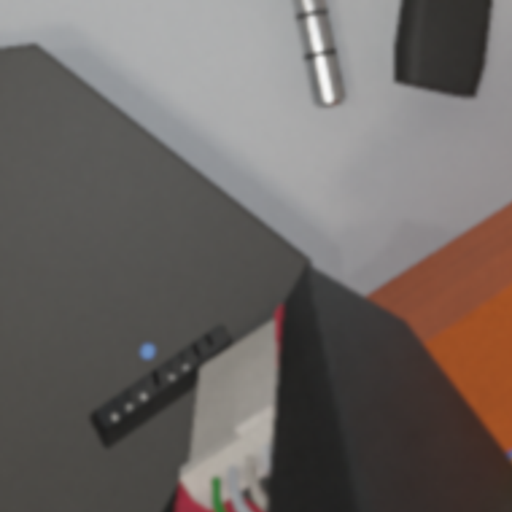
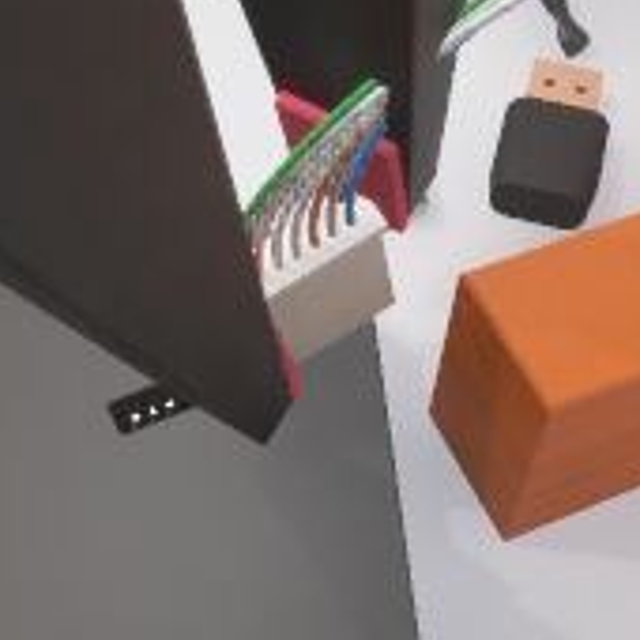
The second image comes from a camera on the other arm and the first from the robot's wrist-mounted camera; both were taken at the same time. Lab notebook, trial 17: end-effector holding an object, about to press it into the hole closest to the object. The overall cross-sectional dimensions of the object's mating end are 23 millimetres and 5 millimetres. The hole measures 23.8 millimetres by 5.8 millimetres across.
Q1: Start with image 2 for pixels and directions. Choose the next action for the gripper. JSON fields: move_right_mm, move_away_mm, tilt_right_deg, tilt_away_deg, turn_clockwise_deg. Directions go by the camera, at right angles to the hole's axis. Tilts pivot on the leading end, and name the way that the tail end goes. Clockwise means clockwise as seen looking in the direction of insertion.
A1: {"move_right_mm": -15.9, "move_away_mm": -5.8, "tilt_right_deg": 10, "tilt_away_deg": 15, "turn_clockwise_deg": 3}

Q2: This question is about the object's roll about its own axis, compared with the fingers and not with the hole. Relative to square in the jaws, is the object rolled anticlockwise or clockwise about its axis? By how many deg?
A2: 27° clockwise
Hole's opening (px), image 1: (165, 384)
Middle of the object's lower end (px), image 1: (270, 339)
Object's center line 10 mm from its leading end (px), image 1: (272, 375)
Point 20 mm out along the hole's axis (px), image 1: (176, 426)
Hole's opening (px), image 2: (194, 387)
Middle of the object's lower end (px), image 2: (314, 333)
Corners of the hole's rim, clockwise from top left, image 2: (105, 403), (264, 340), (283, 372), (121, 437)
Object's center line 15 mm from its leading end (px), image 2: (299, 292)
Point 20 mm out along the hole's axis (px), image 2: (191, 300)
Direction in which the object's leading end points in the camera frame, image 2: [0.16, 0.39, 0.91]
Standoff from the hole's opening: 5 mm
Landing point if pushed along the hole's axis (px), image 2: (312, 355)
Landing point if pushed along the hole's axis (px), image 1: (264, 332)

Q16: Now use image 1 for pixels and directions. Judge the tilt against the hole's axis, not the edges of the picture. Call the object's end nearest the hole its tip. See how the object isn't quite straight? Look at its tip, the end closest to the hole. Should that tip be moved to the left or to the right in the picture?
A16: Left

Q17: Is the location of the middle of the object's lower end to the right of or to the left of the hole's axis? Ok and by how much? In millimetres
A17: 16 mm right
